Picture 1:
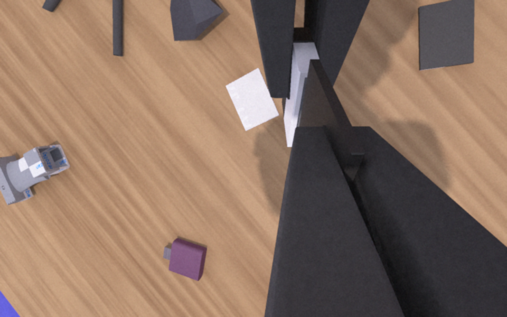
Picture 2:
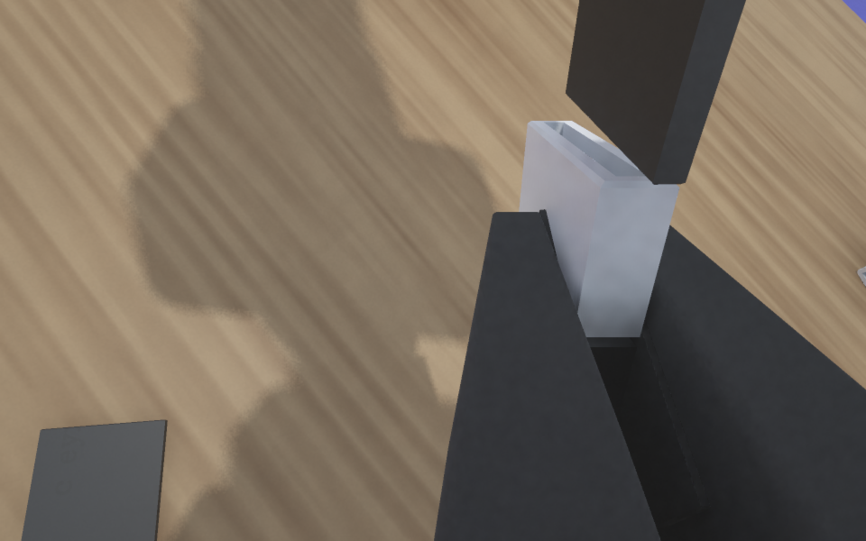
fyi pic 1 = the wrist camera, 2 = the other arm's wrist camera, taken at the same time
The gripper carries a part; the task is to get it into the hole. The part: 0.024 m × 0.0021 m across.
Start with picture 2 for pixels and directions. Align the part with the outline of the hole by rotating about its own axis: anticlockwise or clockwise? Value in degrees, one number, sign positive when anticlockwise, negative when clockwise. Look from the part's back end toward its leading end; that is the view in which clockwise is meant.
+1
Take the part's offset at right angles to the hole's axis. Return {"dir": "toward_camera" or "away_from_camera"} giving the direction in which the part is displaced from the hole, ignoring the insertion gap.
{"dir": "toward_camera"}
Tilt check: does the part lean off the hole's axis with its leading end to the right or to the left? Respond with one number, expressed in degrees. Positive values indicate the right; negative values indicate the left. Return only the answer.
-2
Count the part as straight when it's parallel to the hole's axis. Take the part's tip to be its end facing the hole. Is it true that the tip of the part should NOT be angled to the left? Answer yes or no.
yes
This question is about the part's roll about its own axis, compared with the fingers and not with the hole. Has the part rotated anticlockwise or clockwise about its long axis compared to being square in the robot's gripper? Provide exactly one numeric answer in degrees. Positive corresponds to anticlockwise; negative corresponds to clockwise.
0
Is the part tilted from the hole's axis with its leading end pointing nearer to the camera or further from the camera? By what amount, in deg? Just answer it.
Further, 7°
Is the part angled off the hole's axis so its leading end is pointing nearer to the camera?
No
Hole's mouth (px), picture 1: (302, 114)
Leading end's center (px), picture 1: (306, 104)
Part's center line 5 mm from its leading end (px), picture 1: (310, 115)
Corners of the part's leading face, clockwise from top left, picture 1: (309, 58), (319, 58), (303, 139), (296, 139)
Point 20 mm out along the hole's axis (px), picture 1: (313, 171)
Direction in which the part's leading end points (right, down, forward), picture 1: [-0.02, -0.70, 0.72]
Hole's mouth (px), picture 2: (583, 142)
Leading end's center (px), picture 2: (609, 128)
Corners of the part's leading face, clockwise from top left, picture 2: (565, 95), (584, 94), (684, 185), (651, 185)
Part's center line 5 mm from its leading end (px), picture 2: (623, 66)
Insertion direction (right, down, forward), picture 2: [0.00, 0.88, 0.47]
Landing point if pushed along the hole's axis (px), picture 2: (604, 156)
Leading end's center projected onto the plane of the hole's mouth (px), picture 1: (305, 98)
